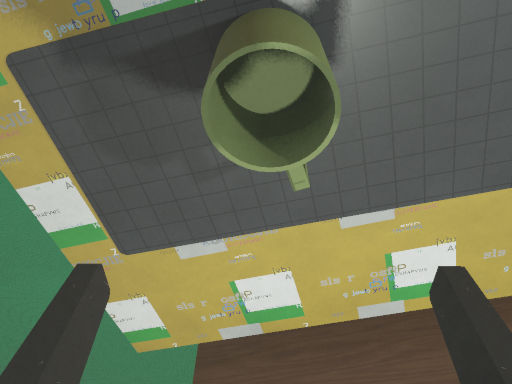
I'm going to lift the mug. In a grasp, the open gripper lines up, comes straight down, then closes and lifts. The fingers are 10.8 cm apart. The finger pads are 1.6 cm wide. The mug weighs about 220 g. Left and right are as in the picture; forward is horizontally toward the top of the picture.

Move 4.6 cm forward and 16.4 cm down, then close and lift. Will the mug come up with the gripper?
No.
